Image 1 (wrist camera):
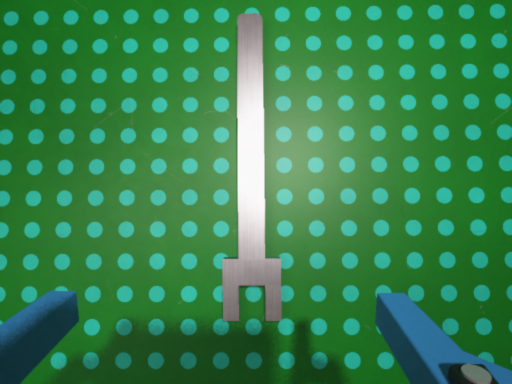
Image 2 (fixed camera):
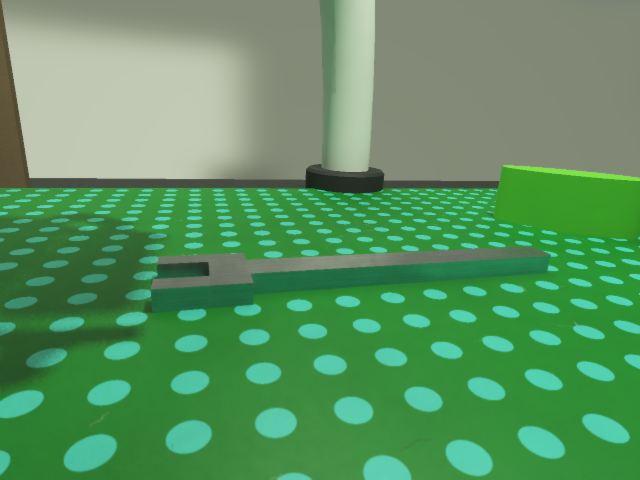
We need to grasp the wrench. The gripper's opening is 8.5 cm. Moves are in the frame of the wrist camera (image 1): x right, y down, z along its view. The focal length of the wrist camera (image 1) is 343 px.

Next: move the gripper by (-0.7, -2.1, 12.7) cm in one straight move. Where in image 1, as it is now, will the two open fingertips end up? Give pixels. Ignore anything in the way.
(167, 210) and (297, 210)

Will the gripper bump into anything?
No.

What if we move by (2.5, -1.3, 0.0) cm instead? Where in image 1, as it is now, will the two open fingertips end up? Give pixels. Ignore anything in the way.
(163, 261) and (462, 262)

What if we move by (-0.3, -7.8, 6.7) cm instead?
(144, 99) and (321, 99)

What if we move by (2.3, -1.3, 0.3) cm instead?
(161, 257) and (452, 259)

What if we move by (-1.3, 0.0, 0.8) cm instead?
(48, 297) and (323, 299)
